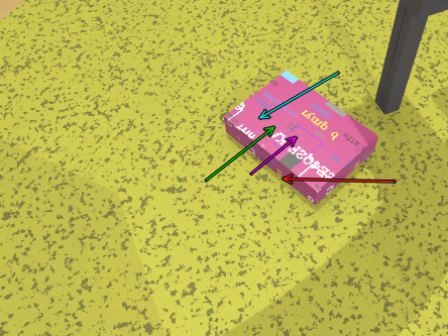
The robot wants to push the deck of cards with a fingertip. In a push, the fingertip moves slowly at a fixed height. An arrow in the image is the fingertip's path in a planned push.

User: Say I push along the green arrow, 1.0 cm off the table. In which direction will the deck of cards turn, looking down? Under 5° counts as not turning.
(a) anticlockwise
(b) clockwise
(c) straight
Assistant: b

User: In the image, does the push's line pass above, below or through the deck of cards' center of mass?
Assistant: Above it

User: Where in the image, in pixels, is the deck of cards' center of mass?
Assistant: (299, 134)

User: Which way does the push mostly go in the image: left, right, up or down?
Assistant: right

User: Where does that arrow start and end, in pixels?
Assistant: From (206, 180) to (273, 127)
